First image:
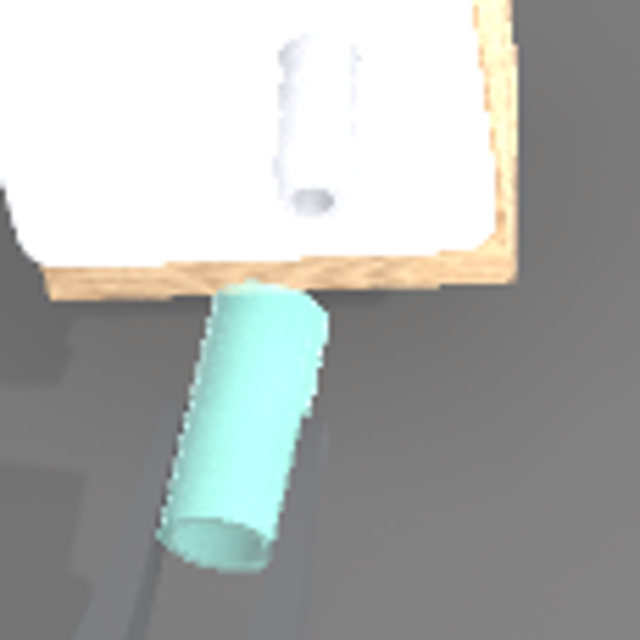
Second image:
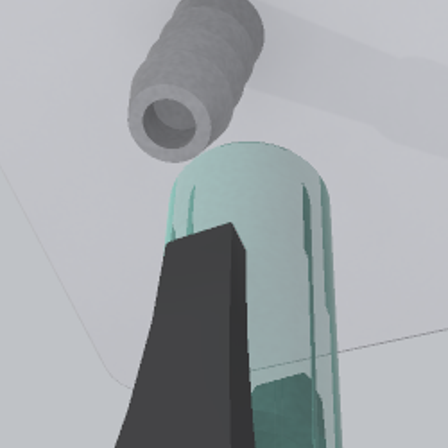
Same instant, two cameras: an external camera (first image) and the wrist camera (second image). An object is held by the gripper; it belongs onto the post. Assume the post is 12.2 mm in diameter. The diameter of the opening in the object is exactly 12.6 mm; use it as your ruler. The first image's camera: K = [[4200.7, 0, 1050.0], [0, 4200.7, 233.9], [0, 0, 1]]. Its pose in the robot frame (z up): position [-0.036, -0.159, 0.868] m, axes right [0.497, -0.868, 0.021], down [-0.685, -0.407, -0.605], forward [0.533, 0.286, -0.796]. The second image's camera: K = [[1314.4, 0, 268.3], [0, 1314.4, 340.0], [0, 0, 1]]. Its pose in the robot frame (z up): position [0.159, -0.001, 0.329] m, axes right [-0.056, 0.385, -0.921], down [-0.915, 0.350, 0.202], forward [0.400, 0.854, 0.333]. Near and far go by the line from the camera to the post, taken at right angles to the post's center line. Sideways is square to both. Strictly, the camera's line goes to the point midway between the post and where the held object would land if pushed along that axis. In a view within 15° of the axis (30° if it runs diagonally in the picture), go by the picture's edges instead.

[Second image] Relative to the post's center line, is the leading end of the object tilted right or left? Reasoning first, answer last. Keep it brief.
Leading end at (249, 208)
10 mm back along its center line: (248, 268)
If it were straight, that would be at (231, 257)
The difference has a component of 19.7 px right
At about 10.22 px/mm, that's 19.7 / 10.22 = 1.9 mm
Its rear end leans asin(1.9 / 10) = 11° that way, so its leading end points left
=> left
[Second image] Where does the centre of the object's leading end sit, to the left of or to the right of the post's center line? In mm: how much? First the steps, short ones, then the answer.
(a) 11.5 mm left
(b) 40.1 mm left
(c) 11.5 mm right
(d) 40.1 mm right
Leading end at (249, 208), post at (169, 124)
Gap along the axis ≈ 12.4 mm
Pushed straight on, it lands at (269, 154)
Its miss has a component of 103.9 px right
Scale that way ≈ 9.03 px/mm
Offset = 103.9 / 9.03 = 11.5 mm
=> c
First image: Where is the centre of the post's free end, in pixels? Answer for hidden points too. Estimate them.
(312, 200)
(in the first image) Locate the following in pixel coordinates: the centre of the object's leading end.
(271, 310)
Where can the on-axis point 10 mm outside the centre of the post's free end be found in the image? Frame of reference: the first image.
(309, 255)
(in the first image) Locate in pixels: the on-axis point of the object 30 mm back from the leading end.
(230, 493)
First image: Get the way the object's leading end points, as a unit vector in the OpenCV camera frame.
[0.10, -0.85, 0.51]
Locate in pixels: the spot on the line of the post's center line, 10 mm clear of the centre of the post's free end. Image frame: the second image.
(147, 165)
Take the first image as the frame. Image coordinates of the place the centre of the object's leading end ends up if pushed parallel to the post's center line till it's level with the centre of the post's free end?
(275, 242)
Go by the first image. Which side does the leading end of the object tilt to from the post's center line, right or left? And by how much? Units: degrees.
right, 8°
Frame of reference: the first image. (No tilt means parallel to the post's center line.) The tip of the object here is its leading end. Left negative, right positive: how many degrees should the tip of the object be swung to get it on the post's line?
-8°
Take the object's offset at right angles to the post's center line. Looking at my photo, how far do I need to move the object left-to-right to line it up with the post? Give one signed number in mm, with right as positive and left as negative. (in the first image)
+5.0 mm
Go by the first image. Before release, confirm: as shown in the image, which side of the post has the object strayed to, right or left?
Left
